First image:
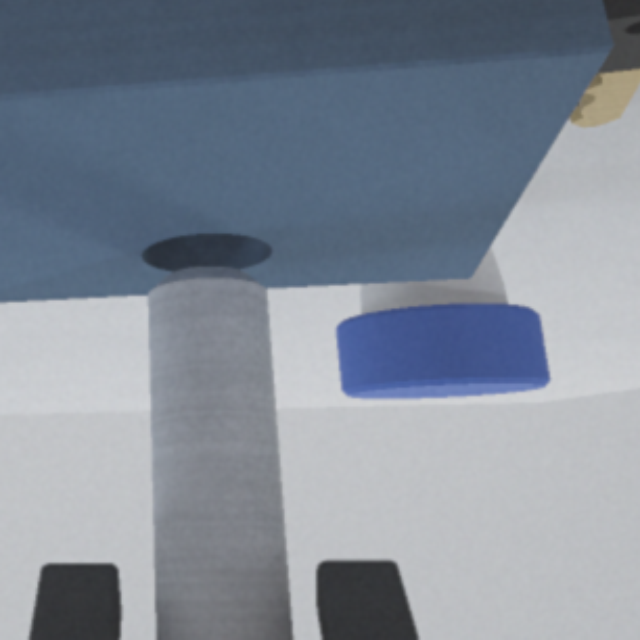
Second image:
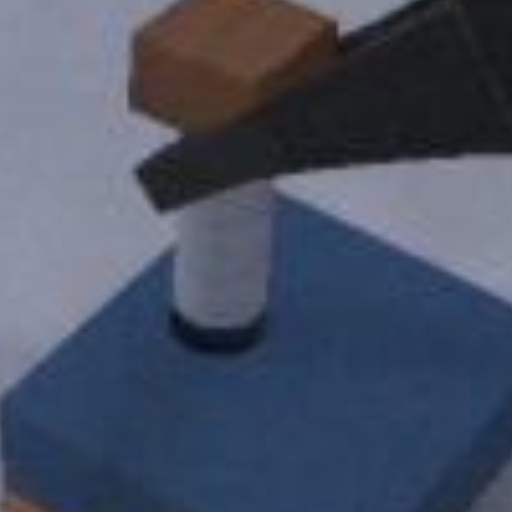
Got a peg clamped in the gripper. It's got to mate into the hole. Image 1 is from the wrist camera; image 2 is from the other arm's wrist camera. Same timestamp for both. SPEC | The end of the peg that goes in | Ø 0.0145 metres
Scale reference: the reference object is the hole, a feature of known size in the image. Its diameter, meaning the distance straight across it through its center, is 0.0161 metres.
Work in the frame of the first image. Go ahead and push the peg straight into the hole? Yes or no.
Yes. It's lined up and straight, so slide it straight in.

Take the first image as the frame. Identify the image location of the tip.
(206,279)

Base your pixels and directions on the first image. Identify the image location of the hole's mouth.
(206,254)

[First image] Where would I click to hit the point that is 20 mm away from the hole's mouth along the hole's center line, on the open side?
(215,420)

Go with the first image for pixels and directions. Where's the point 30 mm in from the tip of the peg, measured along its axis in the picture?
(219,543)

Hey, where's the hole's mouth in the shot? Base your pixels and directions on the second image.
(218,321)

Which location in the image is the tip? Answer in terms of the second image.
(219,306)

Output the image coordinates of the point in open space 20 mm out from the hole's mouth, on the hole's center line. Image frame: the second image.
(223,226)

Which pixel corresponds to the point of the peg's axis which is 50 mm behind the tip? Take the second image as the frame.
(234,48)

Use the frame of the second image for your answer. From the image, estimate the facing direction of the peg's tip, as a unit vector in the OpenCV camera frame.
[-0.08, 0.58, 0.81]

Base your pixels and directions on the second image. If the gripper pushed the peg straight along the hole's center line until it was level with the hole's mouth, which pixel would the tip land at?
(218,320)

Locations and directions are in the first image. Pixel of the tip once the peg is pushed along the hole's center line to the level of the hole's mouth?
(205,254)
